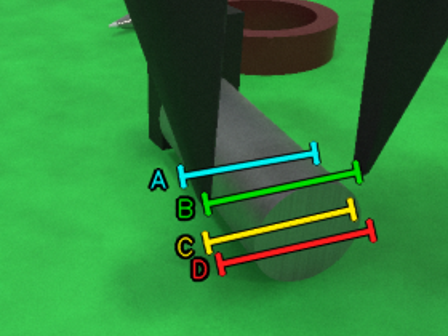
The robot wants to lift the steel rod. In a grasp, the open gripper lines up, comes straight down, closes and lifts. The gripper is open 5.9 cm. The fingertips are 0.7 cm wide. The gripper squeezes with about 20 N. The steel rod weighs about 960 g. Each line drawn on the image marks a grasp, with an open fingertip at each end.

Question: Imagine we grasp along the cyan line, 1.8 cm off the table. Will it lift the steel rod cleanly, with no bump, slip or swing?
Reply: Yes.
